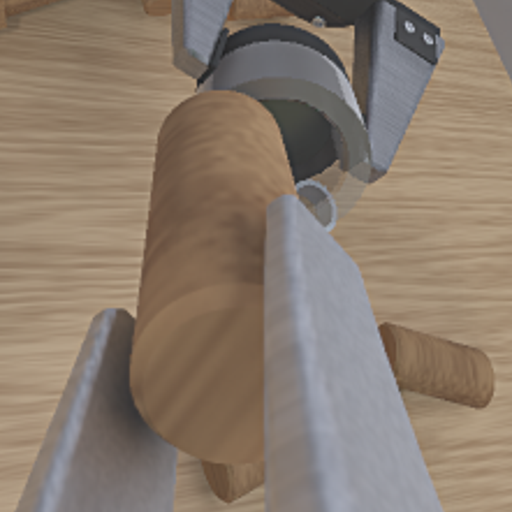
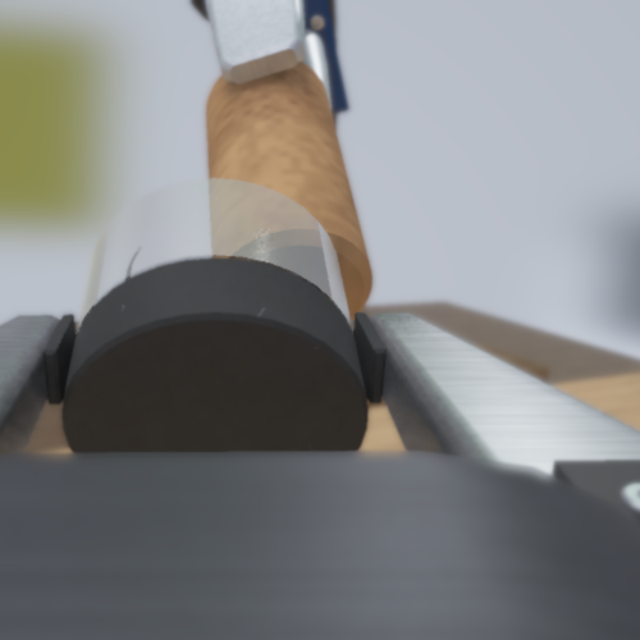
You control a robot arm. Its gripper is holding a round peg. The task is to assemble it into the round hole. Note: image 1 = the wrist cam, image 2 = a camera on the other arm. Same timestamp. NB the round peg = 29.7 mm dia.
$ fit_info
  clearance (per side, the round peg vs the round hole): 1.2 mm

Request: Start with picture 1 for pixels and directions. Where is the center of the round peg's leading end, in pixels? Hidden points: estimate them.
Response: x=219, y=144
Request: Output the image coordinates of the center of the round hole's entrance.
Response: x=278, y=161
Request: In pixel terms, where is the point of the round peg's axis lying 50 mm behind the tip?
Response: x=231, y=301
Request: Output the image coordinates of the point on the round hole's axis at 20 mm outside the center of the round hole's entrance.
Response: x=282, y=216
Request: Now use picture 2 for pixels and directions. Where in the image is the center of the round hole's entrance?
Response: x=214, y=289
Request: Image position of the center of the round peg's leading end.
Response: x=294, y=298
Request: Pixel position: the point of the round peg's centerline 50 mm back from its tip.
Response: x=271, y=144
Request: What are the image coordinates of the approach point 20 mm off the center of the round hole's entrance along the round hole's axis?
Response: x=214, y=226
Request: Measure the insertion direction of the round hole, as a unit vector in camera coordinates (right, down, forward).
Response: [0.01, 0.68, -0.74]
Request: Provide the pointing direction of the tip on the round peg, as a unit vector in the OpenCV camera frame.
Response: [0.04, 0.75, -0.66]
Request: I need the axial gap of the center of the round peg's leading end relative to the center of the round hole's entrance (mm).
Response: 1.5 mm
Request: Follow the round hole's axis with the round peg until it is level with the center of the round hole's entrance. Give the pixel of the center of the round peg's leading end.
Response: x=295, y=303
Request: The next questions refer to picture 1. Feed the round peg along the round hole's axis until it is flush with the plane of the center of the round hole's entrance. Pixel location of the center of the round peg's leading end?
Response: x=219, y=140
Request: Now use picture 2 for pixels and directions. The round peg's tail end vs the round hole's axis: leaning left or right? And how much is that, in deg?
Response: left, 1.3 degrees
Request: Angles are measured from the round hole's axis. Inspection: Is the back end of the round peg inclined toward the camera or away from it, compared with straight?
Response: The back end is inclined 5.9° toward the camera.
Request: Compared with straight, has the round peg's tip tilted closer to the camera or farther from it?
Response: Farther from the camera.
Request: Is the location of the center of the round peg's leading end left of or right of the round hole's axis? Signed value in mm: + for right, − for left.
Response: 14.4
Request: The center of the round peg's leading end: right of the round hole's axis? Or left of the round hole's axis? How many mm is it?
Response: right, 14.4 mm
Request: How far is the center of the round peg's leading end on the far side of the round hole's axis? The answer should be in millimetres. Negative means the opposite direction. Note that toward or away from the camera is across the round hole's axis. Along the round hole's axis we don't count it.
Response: 4.7
